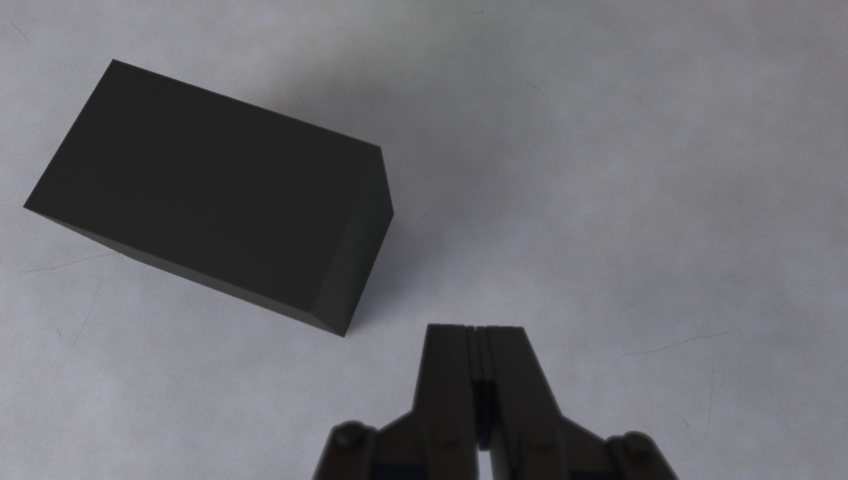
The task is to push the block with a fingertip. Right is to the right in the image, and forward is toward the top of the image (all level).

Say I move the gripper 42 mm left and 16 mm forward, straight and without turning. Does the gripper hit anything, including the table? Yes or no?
Yes
